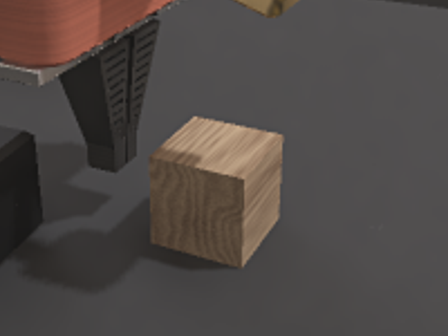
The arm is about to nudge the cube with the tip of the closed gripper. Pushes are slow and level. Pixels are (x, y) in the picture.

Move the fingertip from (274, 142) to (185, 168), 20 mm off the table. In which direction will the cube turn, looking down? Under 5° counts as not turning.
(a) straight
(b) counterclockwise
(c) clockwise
b
